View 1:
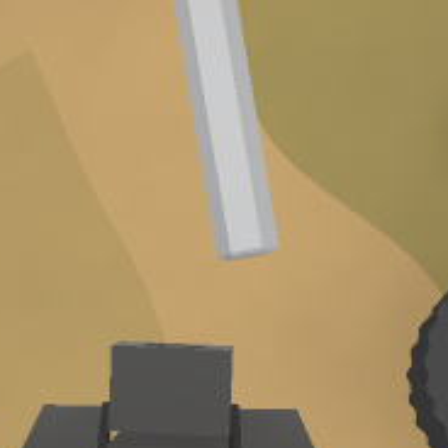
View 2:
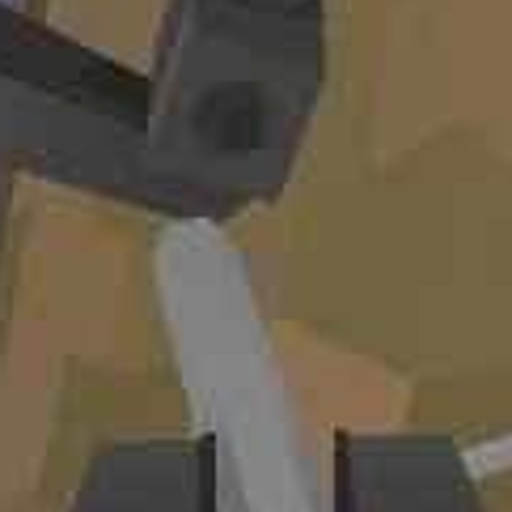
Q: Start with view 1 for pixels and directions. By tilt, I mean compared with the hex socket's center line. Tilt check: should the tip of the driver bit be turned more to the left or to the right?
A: left
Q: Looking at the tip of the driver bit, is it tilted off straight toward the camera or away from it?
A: Toward
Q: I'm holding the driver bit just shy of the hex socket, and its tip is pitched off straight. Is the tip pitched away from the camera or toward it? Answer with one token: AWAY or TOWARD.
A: TOWARD
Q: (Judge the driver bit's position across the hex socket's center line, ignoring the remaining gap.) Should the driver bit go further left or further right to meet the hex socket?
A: left
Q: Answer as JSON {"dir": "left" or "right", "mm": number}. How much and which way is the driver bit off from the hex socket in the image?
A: {"dir": "right", "mm": 8}
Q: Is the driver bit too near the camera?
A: Yes
